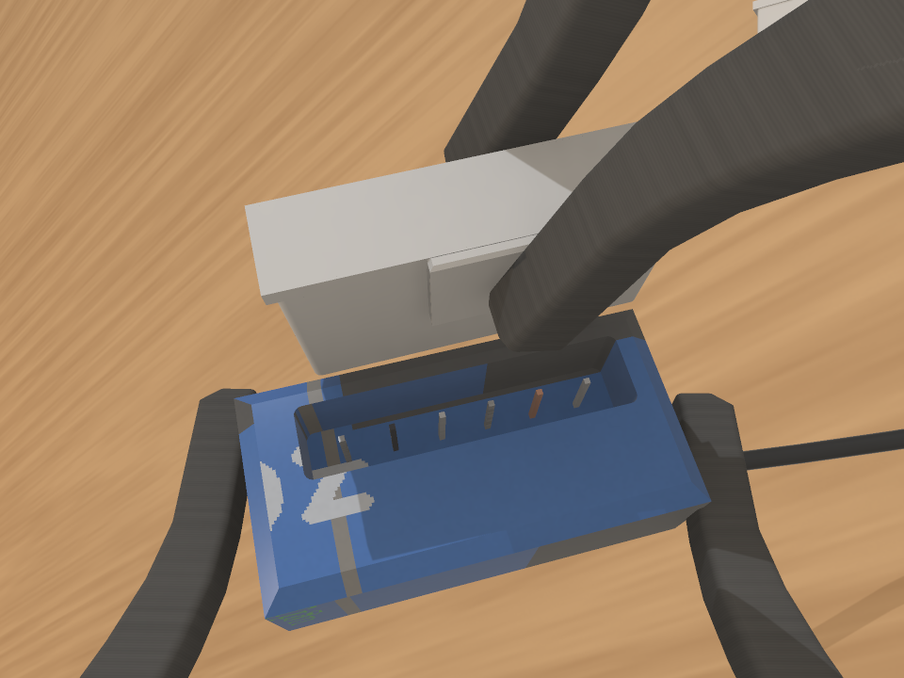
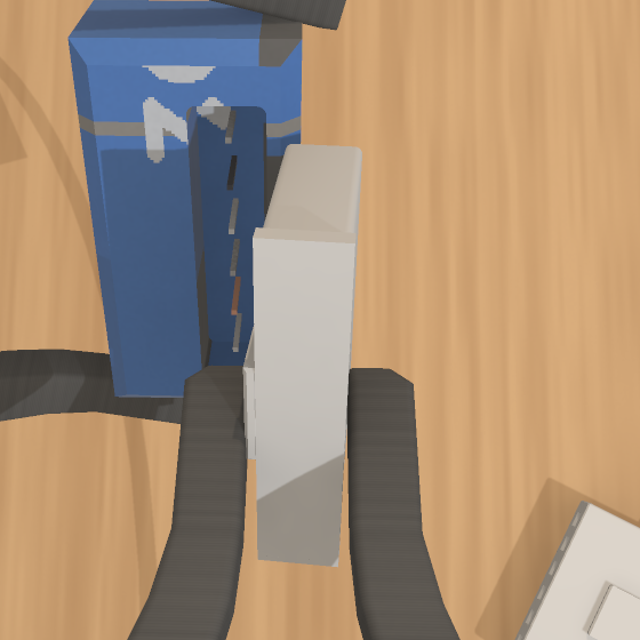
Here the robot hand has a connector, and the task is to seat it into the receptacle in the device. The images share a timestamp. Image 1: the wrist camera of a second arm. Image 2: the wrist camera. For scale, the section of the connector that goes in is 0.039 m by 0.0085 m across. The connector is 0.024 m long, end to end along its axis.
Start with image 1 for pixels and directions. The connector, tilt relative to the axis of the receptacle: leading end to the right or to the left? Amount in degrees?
0°
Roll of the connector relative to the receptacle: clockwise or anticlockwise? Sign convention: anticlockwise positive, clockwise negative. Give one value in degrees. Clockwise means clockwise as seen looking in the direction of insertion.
0
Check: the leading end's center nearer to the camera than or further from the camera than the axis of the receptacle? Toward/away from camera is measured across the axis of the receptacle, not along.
further
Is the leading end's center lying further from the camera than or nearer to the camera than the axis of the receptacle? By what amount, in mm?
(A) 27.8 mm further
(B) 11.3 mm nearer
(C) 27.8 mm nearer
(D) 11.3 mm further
D
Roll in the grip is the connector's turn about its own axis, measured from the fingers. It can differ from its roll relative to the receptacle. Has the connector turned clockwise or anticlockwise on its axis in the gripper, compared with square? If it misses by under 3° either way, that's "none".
none
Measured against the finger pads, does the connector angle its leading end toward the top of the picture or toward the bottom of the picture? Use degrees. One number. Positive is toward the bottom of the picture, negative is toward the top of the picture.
-5
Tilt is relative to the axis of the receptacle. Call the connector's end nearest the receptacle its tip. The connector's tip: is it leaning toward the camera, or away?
away
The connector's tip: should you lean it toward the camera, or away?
toward
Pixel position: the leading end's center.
(470, 306)
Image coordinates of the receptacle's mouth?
(467, 404)
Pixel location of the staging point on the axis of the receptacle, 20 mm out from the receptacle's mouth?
(475, 326)
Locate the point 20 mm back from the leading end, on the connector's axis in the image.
(476, 223)
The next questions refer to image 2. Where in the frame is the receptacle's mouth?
(231, 259)
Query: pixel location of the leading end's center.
(319, 295)
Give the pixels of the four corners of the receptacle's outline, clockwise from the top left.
(185, 105), (266, 106), (268, 385), (202, 383)
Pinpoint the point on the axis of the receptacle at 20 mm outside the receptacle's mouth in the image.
(217, 358)
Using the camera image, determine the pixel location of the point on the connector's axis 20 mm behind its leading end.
(304, 395)
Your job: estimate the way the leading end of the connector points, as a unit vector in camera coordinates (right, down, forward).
[0.12, -0.53, 0.84]
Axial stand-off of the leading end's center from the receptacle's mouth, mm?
3.0 mm
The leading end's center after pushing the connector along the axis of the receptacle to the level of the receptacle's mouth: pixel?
(319, 281)
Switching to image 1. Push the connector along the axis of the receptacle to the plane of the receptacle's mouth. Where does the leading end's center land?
(469, 318)
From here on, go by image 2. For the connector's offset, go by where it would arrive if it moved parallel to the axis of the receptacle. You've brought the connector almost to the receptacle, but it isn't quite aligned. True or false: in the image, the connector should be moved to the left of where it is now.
True
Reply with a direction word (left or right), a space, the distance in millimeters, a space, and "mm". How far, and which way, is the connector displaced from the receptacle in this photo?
right 11.0 mm
